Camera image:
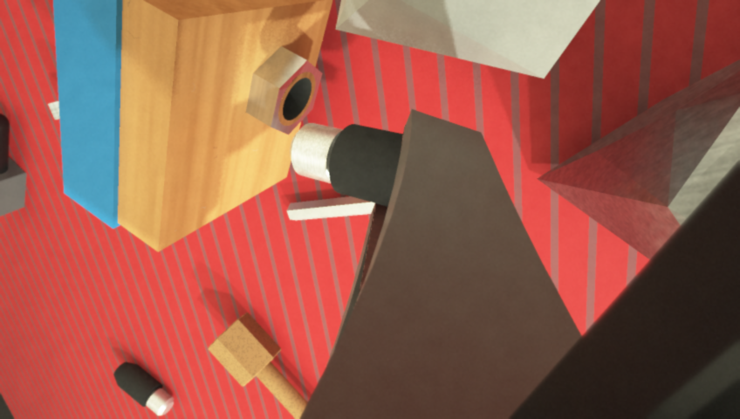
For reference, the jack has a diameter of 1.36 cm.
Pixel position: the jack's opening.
(297, 99)

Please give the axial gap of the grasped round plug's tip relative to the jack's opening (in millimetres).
16.2 mm

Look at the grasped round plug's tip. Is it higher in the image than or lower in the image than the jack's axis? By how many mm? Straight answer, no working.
lower, 10.8 mm

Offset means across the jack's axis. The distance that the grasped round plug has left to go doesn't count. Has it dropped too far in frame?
Yes

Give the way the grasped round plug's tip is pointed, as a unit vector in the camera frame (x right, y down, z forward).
[-0.87, -0.25, 0.43]

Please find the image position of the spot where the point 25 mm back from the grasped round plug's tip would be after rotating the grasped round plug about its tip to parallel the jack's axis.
(383, 197)

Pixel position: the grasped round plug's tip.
(301, 147)

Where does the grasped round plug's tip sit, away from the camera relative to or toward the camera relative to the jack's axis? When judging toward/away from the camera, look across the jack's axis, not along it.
toward

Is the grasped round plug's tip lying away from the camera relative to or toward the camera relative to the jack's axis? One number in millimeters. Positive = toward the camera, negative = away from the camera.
17.1

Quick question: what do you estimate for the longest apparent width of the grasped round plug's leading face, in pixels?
37 px

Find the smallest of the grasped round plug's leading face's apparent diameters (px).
21 px

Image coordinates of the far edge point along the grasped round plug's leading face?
(310, 151)

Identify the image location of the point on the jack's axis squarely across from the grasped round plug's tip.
(342, 125)

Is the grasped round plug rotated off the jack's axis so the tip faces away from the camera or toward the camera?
away

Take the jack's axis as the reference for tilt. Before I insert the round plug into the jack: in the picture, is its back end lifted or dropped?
Lifted

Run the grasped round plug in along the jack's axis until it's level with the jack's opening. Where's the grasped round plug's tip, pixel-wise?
(251, 118)

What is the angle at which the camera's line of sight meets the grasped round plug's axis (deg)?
56°
